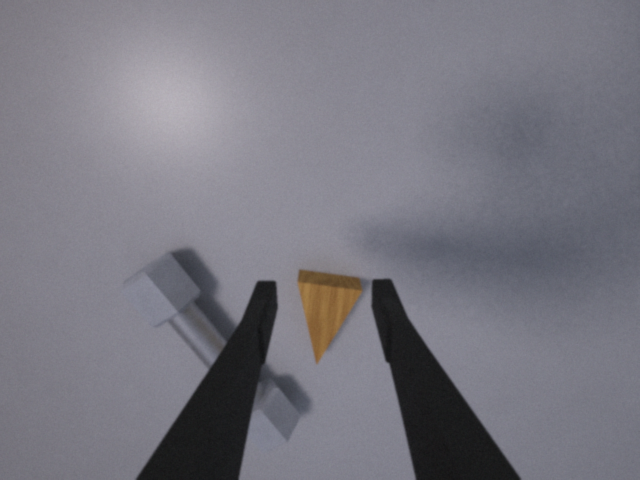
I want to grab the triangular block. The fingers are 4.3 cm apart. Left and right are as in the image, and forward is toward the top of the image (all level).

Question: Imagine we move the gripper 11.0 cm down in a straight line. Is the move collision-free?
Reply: Yes.
